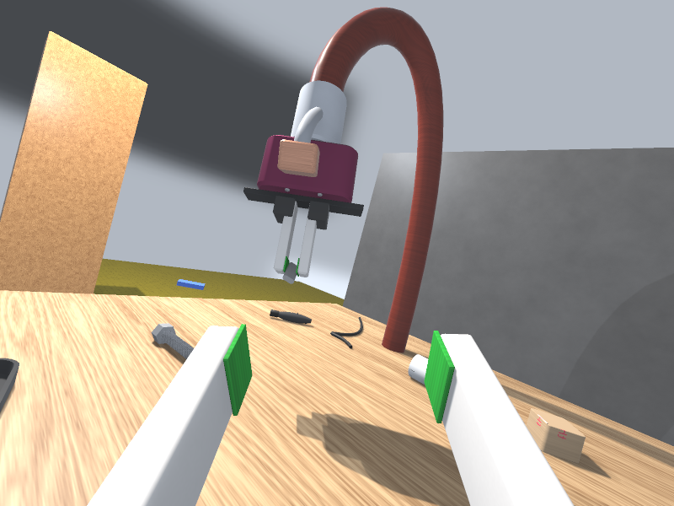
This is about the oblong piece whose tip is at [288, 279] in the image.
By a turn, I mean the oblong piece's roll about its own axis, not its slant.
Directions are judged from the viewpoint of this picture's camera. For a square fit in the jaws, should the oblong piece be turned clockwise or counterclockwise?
counterclockwise
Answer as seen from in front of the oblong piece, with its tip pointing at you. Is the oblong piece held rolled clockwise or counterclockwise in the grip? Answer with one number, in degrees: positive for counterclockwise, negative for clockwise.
-27.5
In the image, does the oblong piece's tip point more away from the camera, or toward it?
toward
